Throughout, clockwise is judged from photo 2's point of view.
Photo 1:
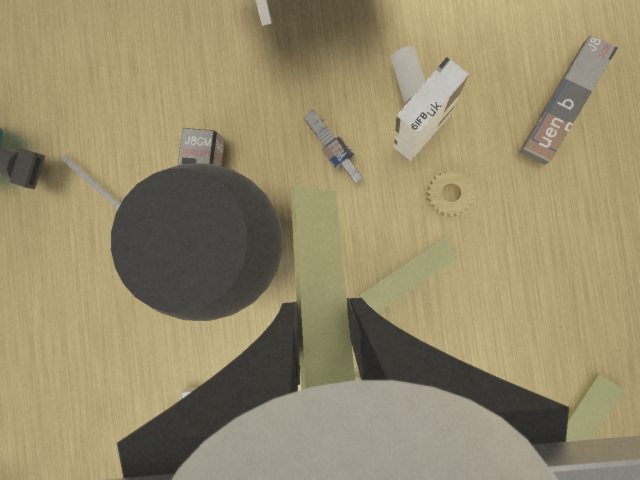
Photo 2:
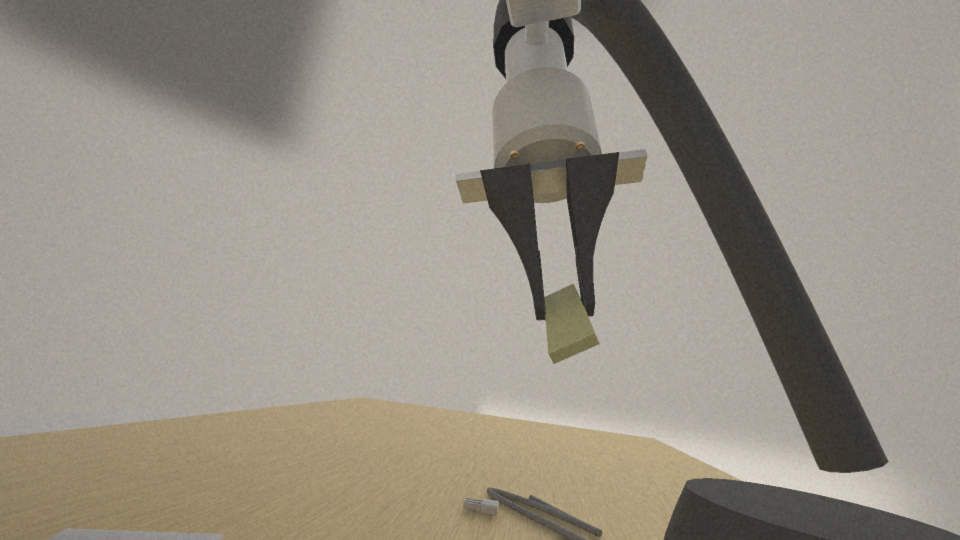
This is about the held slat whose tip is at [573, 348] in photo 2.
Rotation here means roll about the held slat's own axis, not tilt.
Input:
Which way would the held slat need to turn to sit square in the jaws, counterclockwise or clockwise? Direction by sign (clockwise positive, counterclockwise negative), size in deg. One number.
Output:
21
